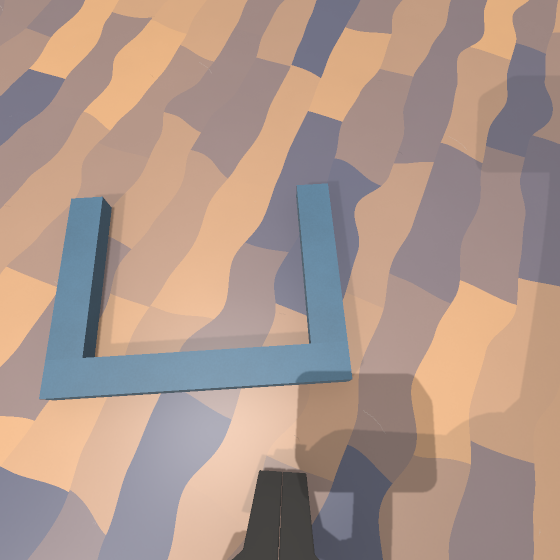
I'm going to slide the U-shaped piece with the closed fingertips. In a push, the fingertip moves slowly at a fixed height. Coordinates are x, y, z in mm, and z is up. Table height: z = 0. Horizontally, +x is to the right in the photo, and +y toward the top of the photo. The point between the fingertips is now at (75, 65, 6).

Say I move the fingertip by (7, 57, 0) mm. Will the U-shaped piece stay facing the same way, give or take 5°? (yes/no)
no

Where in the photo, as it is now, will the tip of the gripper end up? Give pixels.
(298, 336)

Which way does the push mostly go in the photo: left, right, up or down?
up

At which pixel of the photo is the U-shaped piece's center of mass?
(200, 311)

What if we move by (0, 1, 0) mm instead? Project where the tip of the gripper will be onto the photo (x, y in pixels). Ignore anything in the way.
(282, 481)
